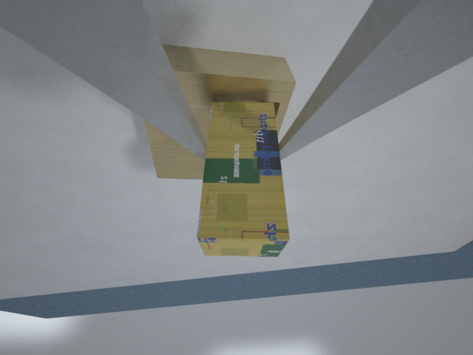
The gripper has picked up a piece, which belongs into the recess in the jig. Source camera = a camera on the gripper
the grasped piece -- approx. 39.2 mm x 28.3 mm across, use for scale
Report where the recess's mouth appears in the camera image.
(245, 120)
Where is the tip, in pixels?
(241, 118)
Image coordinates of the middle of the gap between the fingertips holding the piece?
(241, 156)
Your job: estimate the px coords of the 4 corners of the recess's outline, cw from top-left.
(216, 97), (280, 102), (269, 139), (214, 136)
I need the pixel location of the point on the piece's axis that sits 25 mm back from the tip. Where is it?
(241, 146)
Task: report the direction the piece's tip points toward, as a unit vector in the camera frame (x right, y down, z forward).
[0.02, -0.85, 0.53]
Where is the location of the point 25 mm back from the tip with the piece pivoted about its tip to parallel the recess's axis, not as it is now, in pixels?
(245, 143)
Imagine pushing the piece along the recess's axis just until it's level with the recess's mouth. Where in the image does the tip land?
(241, 114)
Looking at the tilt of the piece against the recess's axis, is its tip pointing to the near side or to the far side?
near side
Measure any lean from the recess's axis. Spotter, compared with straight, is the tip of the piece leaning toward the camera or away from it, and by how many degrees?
Toward the camera, 6°
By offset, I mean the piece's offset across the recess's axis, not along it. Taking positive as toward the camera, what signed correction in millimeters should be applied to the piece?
-6 mm
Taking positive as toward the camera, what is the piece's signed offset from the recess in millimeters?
+6 mm
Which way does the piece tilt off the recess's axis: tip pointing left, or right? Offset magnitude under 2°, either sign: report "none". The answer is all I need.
right
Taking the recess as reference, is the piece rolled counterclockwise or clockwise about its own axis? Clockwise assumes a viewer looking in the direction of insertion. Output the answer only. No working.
counterclockwise
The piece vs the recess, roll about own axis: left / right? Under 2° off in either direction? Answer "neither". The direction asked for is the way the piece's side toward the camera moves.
left
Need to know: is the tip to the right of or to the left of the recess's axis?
left
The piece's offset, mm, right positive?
-2 mm
